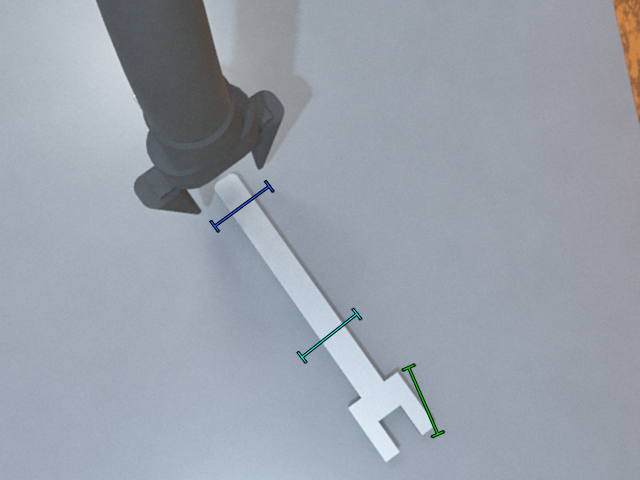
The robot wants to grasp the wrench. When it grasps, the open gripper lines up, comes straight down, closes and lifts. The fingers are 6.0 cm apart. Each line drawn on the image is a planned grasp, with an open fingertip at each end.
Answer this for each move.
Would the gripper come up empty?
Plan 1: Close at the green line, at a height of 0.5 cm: Yes
